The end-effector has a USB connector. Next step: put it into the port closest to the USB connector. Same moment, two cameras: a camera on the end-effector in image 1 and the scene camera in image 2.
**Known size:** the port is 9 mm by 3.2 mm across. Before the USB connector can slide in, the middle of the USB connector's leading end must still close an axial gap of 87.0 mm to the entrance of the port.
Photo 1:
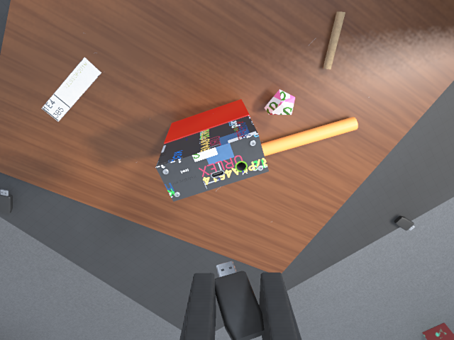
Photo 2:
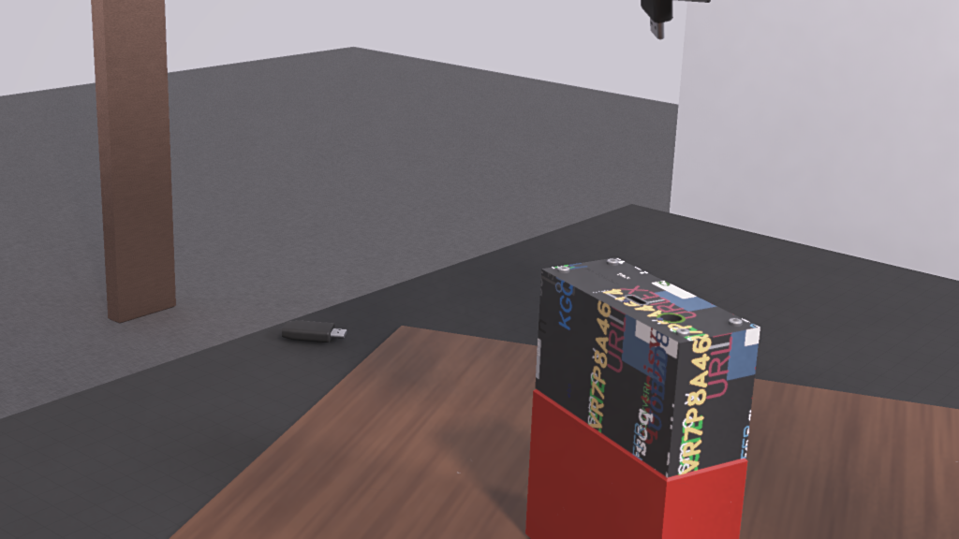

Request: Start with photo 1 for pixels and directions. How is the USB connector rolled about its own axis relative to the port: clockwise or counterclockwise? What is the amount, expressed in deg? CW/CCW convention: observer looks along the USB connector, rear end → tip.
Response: Clockwise, 18 degrees
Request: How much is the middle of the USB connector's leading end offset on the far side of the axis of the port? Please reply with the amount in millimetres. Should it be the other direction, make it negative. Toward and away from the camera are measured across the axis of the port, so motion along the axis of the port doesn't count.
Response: -0.1
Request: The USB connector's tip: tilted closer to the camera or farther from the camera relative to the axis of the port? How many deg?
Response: Closer, 12 degrees
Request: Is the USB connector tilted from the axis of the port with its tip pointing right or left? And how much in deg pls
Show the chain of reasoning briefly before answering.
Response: Tip at (224, 264)
30 mm back along its center line: (248, 333)
If it were straight, that would be at (229, 328)
The difference has a component of 19.0 px right
At about 2.74 px/mm, that's 19.0 / 2.74 = 6.9 mm
Its rear end leans asin(6.9 / 30) = 13° that way, so its tip points left
So: Left, 13 degrees
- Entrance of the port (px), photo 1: (217, 174)
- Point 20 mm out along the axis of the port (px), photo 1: (218, 188)
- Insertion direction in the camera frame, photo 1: [-0.07, -0.46, 0.89]
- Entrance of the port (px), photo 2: (636, 300)
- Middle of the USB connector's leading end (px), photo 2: (657, 34)
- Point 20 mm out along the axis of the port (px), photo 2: (640, 241)
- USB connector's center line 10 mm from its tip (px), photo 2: (656, 4)
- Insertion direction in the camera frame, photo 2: [-0.04, 0.95, 0.31]
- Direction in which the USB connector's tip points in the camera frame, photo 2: [0.10, 0.82, 0.56]
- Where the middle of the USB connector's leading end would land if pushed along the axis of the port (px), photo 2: (636, 300)
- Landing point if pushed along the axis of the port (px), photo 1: (217, 173)
